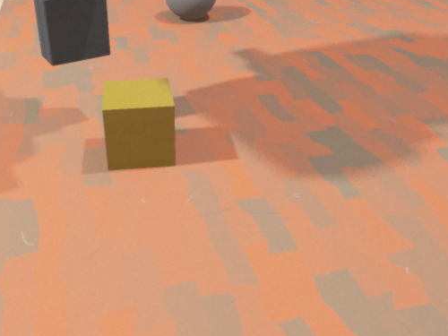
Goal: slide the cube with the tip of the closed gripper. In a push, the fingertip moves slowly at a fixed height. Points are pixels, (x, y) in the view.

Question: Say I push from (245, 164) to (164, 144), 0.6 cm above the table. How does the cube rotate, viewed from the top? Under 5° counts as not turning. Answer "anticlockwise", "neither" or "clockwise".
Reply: clockwise
